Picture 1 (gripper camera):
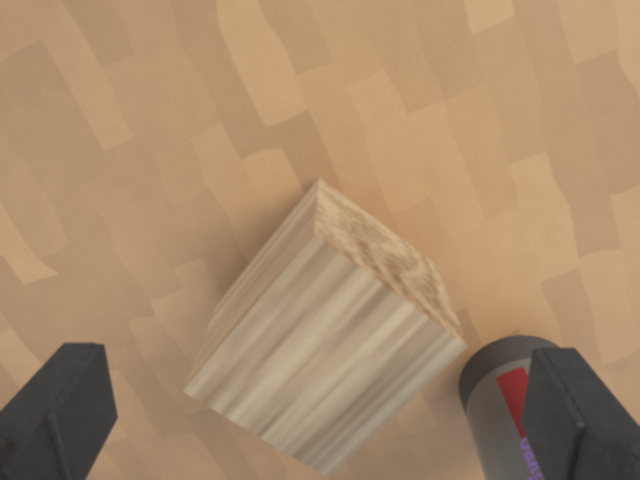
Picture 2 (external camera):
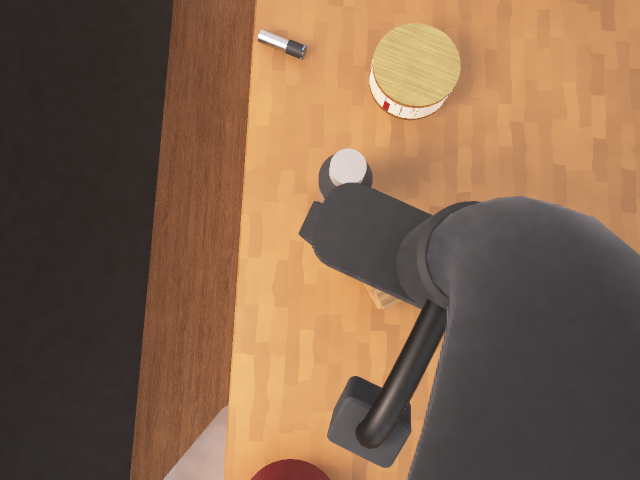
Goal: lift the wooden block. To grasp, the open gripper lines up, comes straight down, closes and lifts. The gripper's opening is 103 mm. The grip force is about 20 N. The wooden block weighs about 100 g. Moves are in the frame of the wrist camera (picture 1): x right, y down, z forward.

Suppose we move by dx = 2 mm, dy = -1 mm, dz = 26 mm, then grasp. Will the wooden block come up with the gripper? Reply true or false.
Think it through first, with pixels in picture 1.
Open fingertips: [152, 355] and [499, 359]
Their height above the table: 45 mm
Way in: clear.
The fingers overlap it by 6 mm from their tips.
Width at the pads: 80 mm
Once gripped, the pads press on it head-on.
Weight: about 100 g
Center of mass: [323, 321], 0 mm horizontally from the middle of where it's gripped
The pads can hold that.
Answer: true

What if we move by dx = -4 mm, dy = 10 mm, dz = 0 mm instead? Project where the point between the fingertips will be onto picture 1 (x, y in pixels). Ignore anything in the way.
[299, 424]

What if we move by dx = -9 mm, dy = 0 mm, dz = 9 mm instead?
[284, 375]

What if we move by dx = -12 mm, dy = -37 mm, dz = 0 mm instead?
[270, 234]
